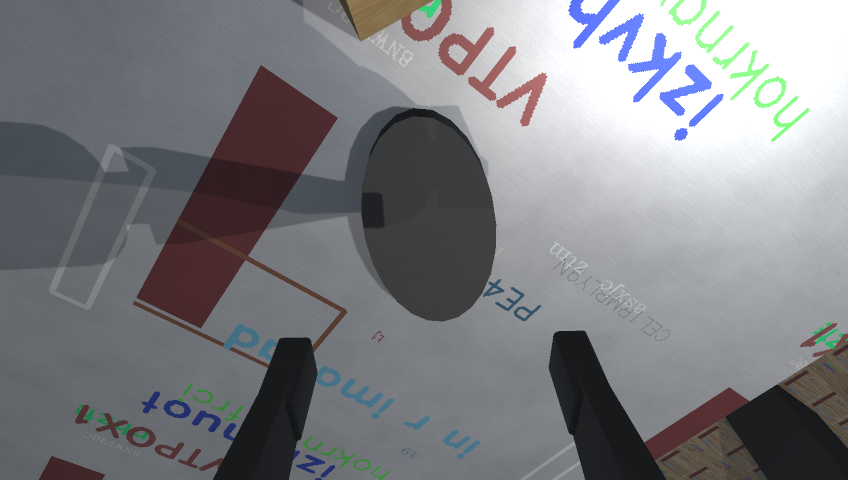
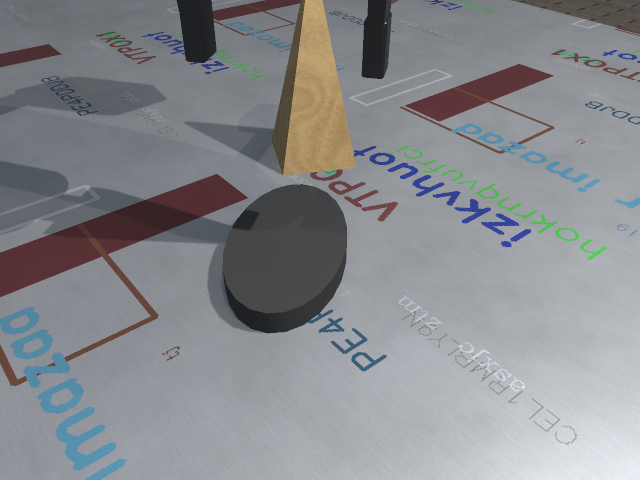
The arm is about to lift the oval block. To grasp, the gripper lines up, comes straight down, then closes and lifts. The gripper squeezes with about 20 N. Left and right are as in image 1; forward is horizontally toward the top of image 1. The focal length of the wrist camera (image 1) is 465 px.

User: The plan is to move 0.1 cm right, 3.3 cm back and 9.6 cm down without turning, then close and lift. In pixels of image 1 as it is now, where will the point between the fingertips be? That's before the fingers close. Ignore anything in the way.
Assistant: (430, 264)

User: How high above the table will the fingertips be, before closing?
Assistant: 0.6 cm

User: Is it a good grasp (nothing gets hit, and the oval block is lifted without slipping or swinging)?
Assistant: Yes

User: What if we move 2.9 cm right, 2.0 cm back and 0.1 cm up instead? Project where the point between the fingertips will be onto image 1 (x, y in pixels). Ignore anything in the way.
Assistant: (521, 400)

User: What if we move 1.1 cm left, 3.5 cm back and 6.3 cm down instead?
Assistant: (404, 309)

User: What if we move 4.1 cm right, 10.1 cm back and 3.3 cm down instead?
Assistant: (517, 459)

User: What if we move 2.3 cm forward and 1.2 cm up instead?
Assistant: (434, 317)

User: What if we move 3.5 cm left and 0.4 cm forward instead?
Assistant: (312, 343)

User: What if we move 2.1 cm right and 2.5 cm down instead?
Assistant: (490, 299)
